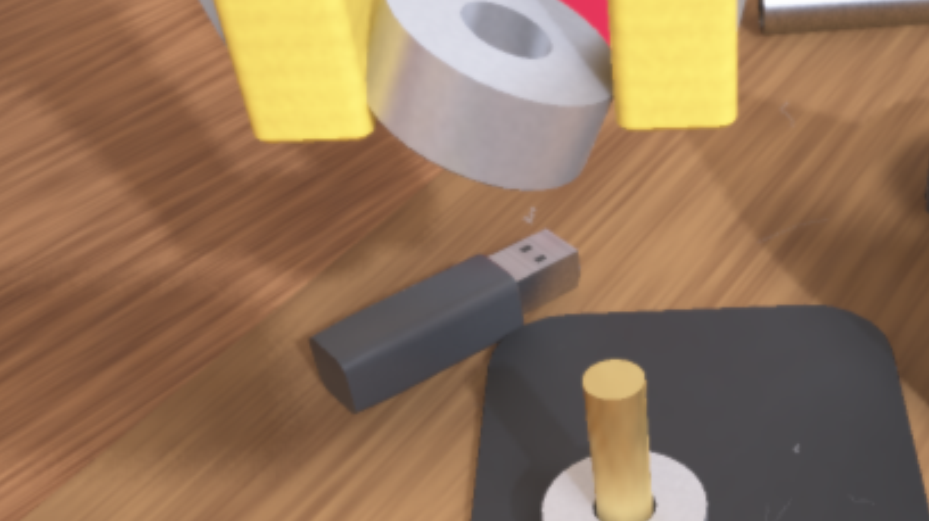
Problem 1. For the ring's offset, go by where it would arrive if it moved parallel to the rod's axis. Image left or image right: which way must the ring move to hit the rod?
Image right

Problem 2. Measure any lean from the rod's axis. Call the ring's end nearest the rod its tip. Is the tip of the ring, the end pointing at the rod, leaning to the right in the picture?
No

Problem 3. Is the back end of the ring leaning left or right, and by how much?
Right, 25°

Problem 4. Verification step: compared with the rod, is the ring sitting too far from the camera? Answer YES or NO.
NO

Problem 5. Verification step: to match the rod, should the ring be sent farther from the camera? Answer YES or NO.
YES
